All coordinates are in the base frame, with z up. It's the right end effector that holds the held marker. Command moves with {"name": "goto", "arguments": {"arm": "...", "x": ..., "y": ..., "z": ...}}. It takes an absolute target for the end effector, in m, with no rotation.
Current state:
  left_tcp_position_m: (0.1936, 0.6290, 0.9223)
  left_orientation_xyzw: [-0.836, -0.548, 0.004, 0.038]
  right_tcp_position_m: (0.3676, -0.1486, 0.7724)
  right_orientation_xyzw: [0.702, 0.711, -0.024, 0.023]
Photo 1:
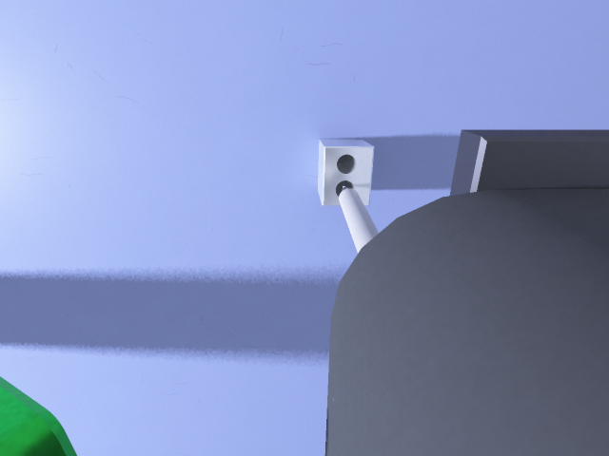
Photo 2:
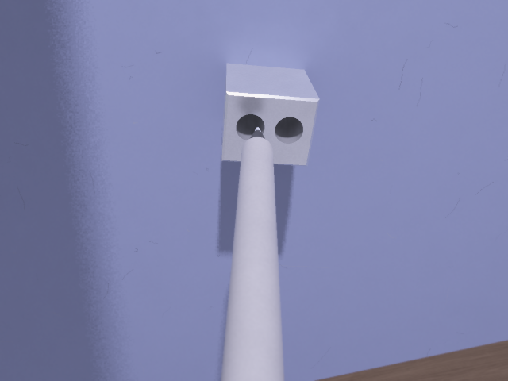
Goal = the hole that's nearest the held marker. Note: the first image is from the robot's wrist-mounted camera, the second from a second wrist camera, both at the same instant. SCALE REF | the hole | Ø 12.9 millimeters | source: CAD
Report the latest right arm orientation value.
[0.702, 0.711, -0.024, 0.023]

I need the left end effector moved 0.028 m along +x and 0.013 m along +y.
{"name": "goto", "arguments": {"arm": "left", "x": 0.2216, "y": 0.6420, "z": 0.9223}}
